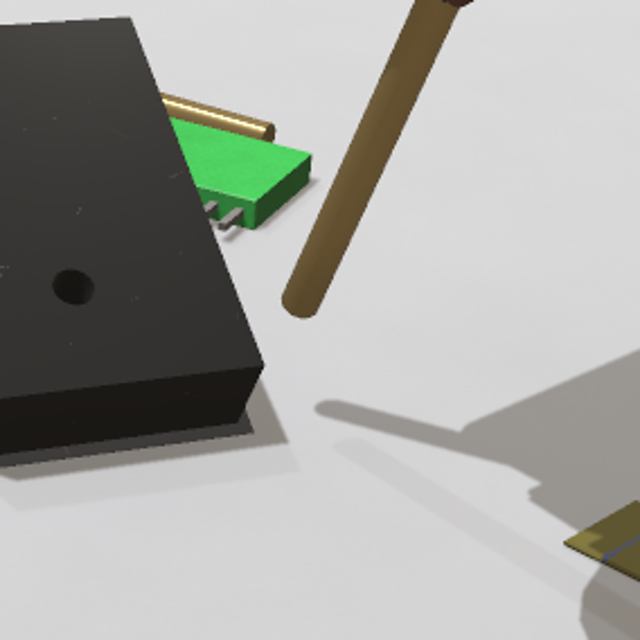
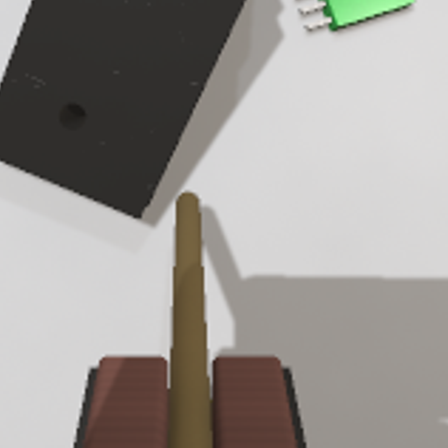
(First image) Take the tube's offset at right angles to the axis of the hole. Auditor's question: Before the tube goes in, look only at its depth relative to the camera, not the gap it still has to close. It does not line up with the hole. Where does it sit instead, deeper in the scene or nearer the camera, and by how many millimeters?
Deeper in the scene, 13.8 mm
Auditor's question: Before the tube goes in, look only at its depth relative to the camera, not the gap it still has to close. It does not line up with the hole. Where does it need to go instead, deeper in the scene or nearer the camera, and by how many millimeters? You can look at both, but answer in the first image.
Nearer the camera, 13.8 mm
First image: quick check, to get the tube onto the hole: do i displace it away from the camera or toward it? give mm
toward the camera, 13.8 mm
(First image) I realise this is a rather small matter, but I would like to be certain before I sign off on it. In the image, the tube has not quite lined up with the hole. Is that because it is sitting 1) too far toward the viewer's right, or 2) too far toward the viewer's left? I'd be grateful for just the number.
1
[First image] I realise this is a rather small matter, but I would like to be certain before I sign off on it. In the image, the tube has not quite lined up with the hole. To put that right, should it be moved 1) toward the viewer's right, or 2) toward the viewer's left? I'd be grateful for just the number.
2
